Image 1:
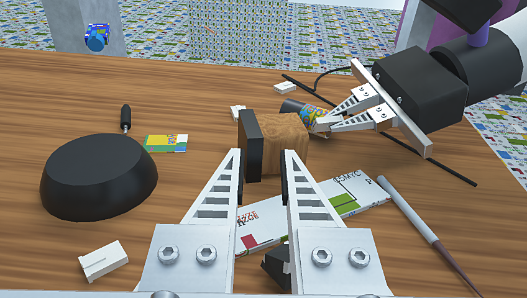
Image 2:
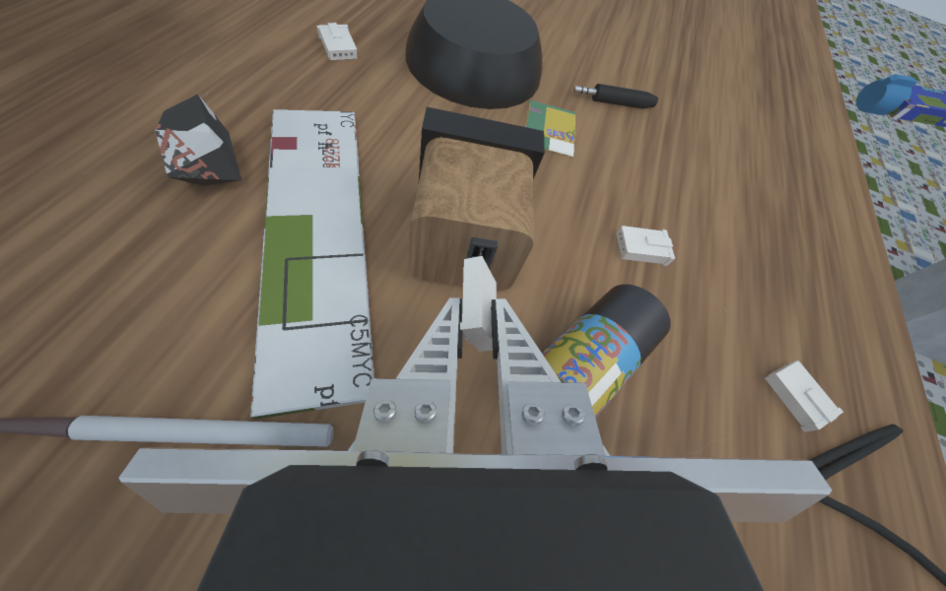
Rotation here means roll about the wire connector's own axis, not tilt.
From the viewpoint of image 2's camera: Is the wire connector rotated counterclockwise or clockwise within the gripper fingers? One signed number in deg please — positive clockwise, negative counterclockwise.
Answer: -19.9
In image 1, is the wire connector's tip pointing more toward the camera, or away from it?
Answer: toward
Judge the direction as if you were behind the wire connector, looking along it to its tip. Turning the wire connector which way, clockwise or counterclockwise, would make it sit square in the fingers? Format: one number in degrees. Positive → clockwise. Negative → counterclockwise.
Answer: +19.9
